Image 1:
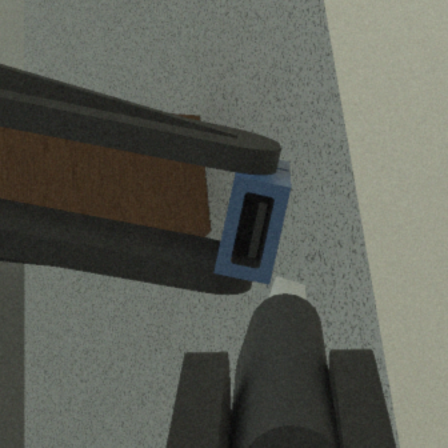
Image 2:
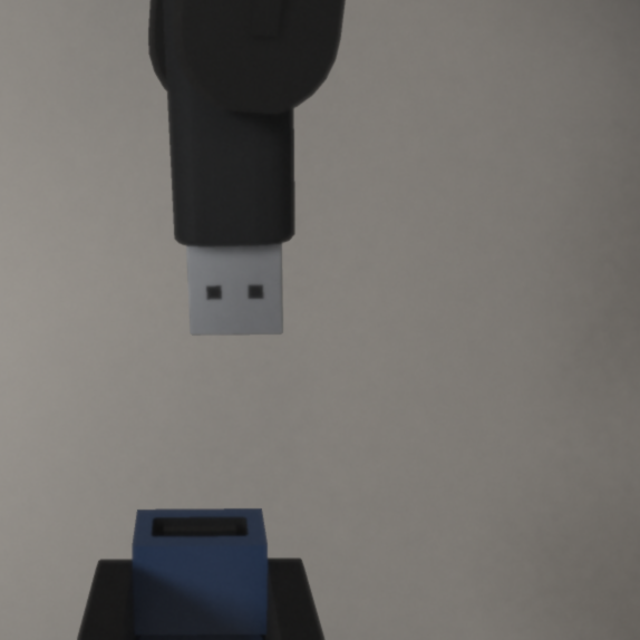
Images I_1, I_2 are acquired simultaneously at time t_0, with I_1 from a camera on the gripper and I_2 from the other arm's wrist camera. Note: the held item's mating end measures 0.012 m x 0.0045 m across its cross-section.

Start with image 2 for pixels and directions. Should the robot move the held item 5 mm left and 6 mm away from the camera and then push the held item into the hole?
Not yet. That move goes the wrong way. Roll the held item 6 degrees counterclockwise, as seen from its tail end. Shift the held item 5 mm left and 6 mm towards the camera. Then guide it straight in.
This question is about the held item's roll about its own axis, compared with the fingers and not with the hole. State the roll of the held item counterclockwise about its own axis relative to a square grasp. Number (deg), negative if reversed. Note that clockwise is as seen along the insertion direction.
-19
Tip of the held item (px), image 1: [278, 319]
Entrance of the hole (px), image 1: [252, 230]
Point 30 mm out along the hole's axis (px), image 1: [246, 287]
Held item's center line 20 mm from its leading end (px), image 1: [279, 370]
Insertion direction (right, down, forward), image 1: [0.00, -0.10, 1.00]
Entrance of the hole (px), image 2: [199, 526]
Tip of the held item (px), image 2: [237, 330]
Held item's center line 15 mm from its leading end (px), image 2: [233, 216]
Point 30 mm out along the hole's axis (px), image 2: [197, 307]
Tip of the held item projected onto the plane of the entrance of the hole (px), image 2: [236, 506]
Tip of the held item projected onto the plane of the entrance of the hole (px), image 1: [278, 266]
